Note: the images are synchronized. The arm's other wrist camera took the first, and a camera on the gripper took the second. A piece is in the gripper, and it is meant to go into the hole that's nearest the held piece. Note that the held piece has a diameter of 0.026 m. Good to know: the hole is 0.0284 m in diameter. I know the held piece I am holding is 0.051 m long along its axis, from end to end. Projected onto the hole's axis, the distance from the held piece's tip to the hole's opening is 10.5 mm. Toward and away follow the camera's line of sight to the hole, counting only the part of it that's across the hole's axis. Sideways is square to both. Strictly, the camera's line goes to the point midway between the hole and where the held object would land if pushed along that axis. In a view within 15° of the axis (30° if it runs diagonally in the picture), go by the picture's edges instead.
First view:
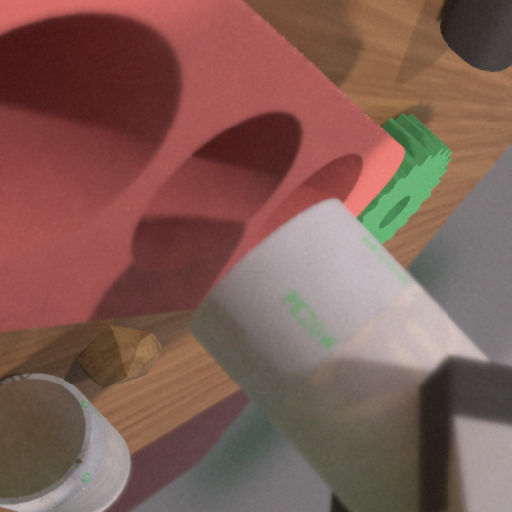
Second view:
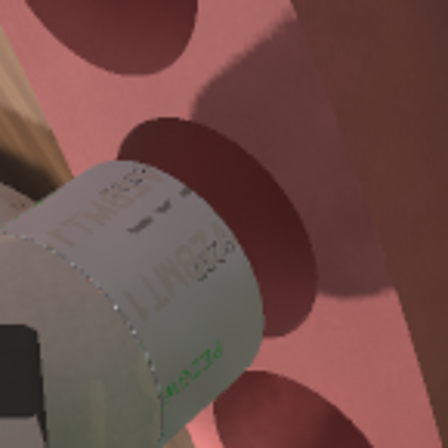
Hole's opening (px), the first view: [223, 193]
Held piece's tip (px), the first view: [266, 264]
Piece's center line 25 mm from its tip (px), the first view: [393, 403]
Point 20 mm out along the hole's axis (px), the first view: [327, 298]
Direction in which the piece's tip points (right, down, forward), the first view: [-0.69, -0.72, 0.07]
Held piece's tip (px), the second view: [161, 274]
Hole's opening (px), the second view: [211, 232]
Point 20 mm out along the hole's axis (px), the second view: [85, 339]
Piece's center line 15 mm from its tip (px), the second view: [59, 353]
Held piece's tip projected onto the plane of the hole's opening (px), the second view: [225, 218]
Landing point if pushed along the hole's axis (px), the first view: [214, 211]
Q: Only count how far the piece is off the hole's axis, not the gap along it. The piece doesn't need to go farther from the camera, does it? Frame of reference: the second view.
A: Yes, it does.
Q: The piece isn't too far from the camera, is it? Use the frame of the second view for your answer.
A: No, it isn't.
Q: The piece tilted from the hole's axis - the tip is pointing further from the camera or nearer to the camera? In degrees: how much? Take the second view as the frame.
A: Further, 5°
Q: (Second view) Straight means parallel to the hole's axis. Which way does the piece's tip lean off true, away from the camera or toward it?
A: Away
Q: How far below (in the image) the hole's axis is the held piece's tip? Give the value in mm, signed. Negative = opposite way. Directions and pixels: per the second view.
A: -0.1
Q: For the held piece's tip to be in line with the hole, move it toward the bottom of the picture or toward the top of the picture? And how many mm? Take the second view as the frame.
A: Down, 0.1 mm
